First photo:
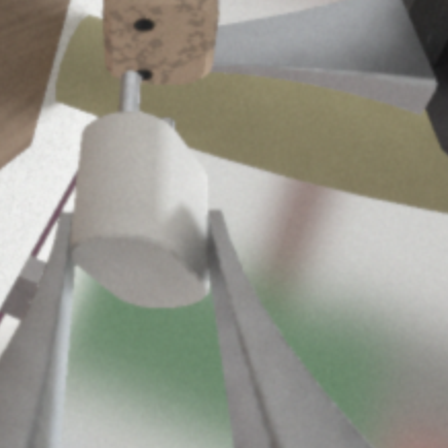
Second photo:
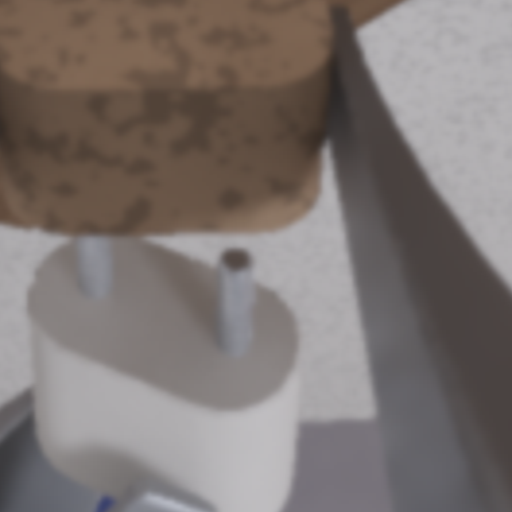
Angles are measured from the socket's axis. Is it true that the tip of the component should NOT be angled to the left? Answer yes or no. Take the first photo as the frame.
no
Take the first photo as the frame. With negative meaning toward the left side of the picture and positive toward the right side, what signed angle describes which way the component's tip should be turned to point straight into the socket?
-2°
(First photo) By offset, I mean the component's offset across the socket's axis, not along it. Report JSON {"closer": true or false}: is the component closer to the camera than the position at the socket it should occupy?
{"closer": true}
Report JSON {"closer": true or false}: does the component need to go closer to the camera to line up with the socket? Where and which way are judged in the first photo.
{"closer": false}
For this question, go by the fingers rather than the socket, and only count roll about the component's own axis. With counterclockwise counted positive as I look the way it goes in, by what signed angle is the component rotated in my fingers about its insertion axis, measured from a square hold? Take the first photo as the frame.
26°
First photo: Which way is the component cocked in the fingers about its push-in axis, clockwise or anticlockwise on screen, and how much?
anticlockwise, 26°
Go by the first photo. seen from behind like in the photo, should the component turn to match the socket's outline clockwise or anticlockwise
clockwise
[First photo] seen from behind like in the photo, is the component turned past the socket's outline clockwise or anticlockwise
anticlockwise
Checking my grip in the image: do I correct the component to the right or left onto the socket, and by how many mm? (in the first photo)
Left, 1.3 mm
